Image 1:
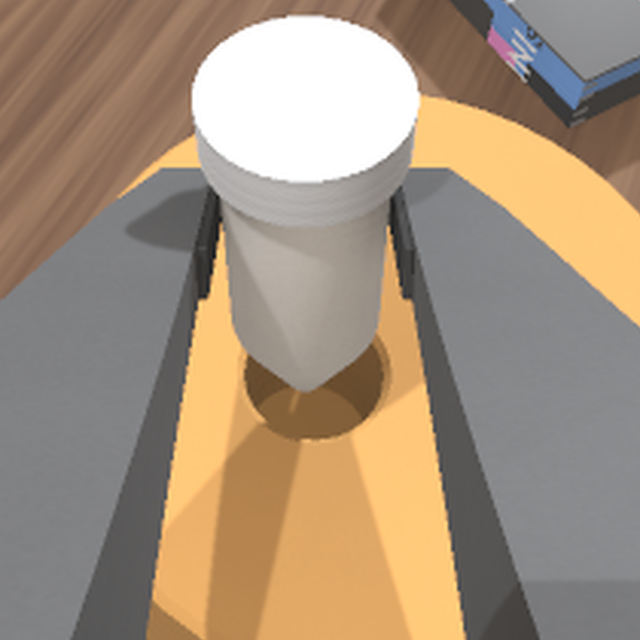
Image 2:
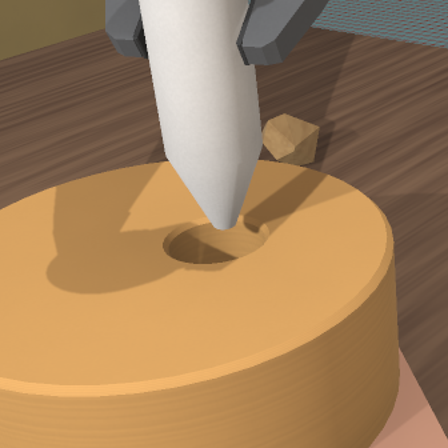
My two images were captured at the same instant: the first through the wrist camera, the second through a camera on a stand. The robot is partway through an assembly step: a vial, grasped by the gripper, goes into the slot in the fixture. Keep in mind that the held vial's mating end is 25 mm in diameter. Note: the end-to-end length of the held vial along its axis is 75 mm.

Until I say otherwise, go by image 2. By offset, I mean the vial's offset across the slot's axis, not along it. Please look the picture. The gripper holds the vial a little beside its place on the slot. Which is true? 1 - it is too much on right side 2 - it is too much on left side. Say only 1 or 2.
1
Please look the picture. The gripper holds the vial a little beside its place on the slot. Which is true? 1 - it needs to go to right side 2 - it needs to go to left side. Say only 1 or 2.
2
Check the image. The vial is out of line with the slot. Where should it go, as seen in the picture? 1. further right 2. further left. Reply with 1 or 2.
2
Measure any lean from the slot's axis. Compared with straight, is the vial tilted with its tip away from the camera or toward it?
It's tilted with its tip away from the camera.
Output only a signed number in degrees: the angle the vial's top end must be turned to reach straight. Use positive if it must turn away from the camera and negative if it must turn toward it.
3.3
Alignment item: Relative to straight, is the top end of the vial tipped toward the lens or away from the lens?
The top end is tipped 3.3° toward the lens.
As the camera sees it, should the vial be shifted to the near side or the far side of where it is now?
the near side
